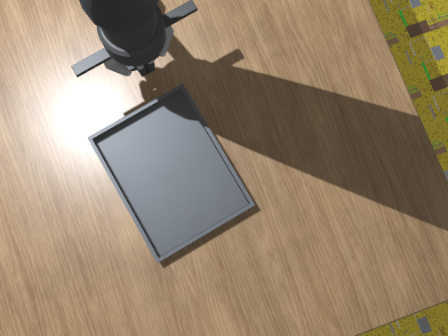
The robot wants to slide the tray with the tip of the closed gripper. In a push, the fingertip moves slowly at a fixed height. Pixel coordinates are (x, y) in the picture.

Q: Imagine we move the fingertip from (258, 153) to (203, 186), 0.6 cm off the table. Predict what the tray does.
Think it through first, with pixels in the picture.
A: In the picture, it goes mostly left.
The center of mass is at (170, 171).
The push's line passes below the center of mass.
Pushing left, below the center of mass, turns it clockwise.
Answer: It slides, and turns clockwise by about 15° (seen from above).
